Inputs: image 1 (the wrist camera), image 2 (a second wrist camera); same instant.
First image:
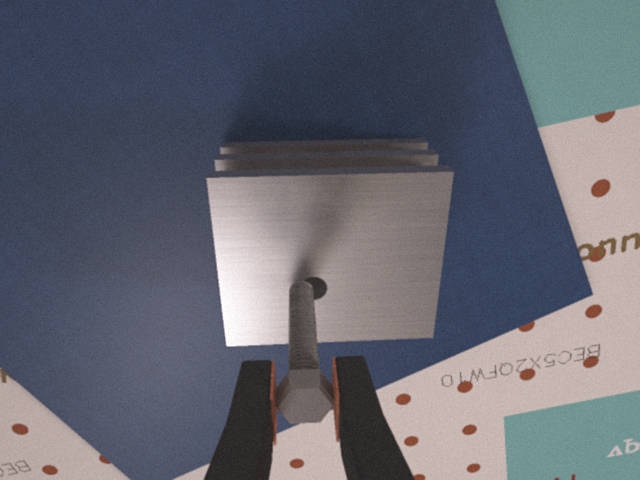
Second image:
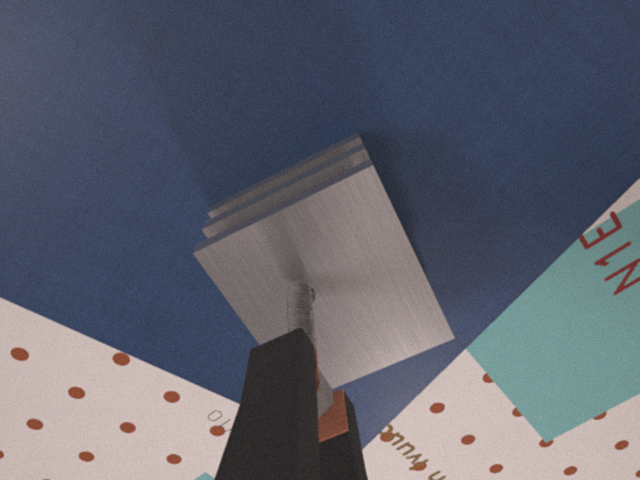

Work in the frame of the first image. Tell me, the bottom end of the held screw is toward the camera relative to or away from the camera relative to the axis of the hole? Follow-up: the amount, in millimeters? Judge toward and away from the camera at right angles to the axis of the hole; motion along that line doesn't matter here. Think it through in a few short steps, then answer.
The first image: leading end at [301, 290], hole at [313, 288]
The second image: leading end at [299, 289], hole at [302, 296]
Let g be the gap along the axis, d the offset away from the first image's camera, and s the offset to the right in the first image
s ≈ -5.0 mm
In the first image it looks 0.4 mm out along the axis: 0.55 g + 0.84 d + 0.02 s = 0.4
In the second image it looks -1.0 mm across the axis (right is positive): -0.89 d + 0.46 s = -1.0
Solving: g = 3.1 mm, d = -1.5 mm
So: Toward, 1.5 mm
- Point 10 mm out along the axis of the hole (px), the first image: [314, 302]
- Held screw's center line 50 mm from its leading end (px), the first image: [304, 379]
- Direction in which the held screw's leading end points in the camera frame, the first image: [-0.05, -0.46, 0.89]
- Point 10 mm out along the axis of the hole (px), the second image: [302, 310]
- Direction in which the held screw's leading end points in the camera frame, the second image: [-0.05, -0.46, 0.89]
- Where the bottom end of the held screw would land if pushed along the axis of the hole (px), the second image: [299, 285]
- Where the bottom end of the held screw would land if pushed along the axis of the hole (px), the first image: [301, 286]
